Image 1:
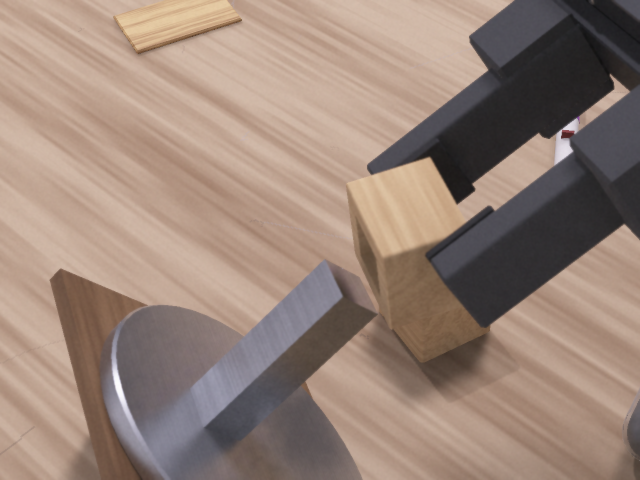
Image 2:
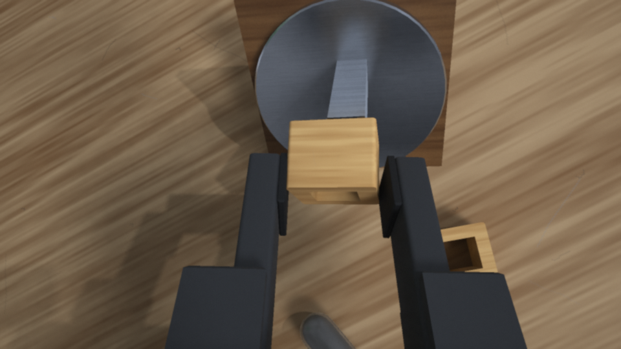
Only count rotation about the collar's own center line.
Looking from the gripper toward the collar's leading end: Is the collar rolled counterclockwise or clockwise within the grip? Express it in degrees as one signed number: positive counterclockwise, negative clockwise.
13
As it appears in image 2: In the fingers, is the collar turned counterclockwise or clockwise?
counterclockwise
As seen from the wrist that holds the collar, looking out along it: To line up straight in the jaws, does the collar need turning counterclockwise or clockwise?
clockwise
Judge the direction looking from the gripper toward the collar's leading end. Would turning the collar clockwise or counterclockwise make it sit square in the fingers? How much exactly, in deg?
13° clockwise
